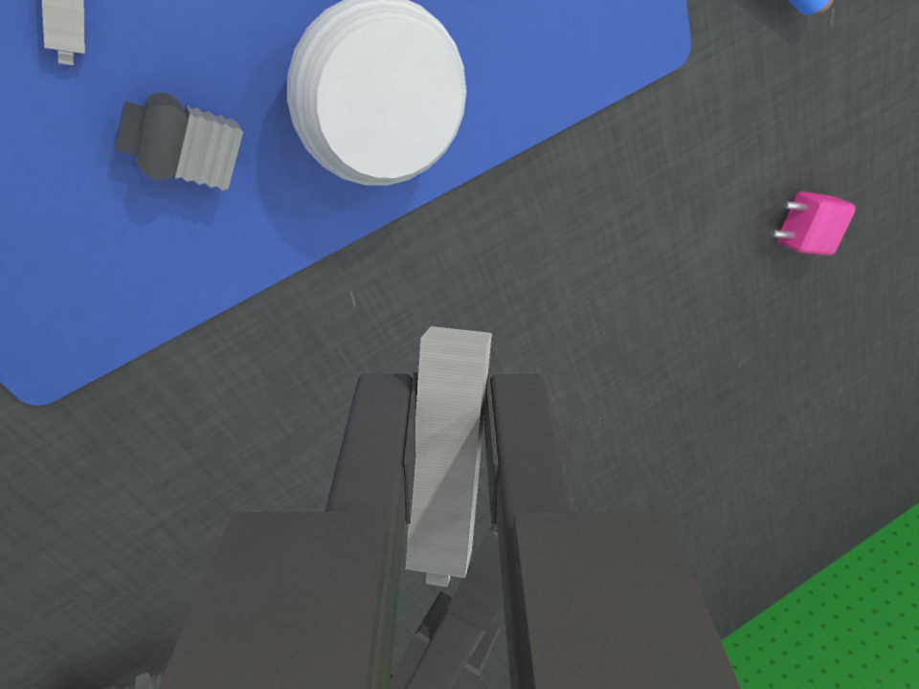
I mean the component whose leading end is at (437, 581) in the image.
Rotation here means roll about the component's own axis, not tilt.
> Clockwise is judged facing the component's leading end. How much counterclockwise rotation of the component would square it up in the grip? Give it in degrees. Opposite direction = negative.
-9
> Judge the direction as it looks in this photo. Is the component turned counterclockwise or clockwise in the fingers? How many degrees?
9° clockwise
